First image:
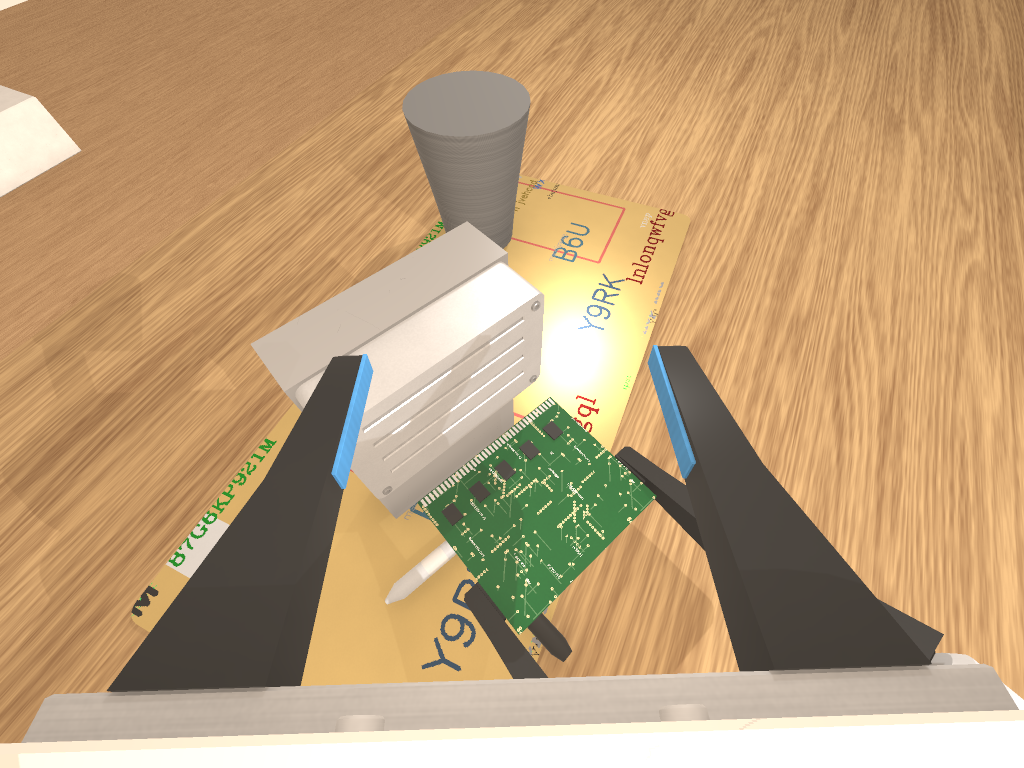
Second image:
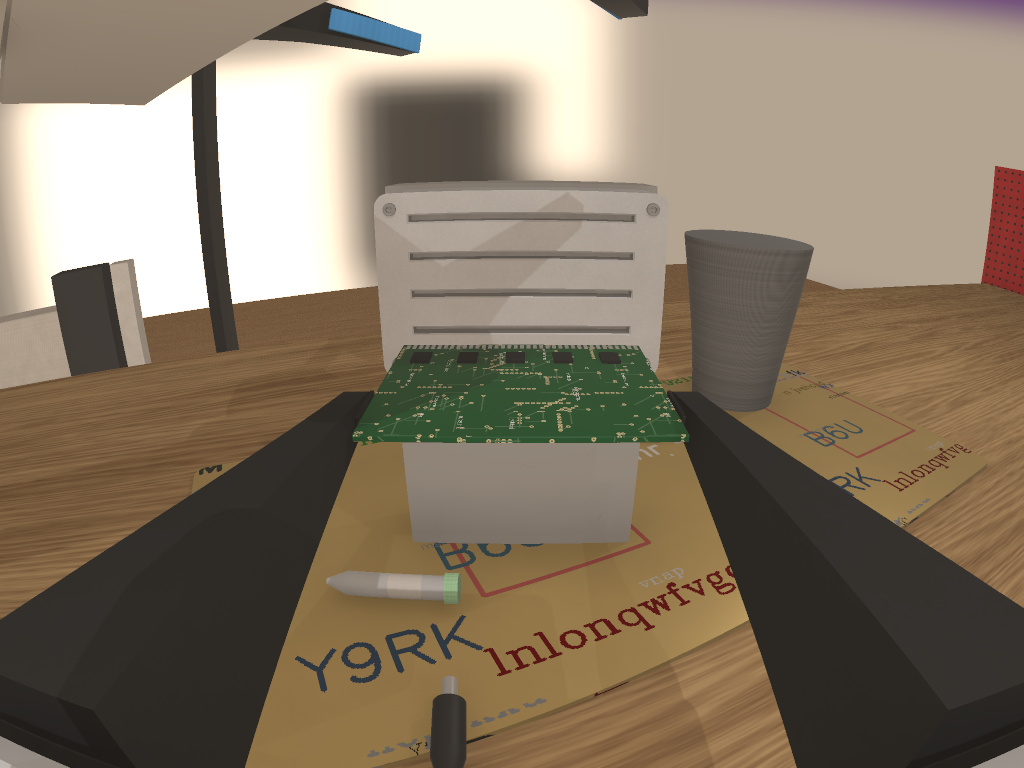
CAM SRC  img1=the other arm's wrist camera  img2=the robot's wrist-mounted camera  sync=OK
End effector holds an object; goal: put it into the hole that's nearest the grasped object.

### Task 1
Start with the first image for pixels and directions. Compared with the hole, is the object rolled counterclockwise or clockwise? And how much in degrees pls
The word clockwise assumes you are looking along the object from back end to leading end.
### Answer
0°

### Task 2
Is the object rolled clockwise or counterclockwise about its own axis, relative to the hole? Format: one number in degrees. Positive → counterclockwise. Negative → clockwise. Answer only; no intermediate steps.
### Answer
0

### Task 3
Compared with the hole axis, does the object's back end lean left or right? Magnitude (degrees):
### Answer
0°

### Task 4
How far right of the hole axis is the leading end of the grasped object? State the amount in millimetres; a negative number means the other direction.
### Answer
-0.1

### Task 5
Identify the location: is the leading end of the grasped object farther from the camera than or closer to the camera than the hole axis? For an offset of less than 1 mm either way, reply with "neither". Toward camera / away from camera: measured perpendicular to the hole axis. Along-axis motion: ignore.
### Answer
neither
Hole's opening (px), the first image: [461, 418]
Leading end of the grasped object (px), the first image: [487, 446]
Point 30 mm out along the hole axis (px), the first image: [504, 464]
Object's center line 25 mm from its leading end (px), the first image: [526, 488]
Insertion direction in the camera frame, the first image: [-0.66, -0.63, 0.41]
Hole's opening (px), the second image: [521, 330]
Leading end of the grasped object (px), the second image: [521, 346]
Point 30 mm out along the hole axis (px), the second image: [521, 358]
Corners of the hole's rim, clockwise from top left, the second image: [416, 327], [626, 327], [626, 333], [416, 333]
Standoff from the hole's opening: 18.8 mm
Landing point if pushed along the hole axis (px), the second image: [521, 330]
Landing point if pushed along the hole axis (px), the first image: [461, 418]
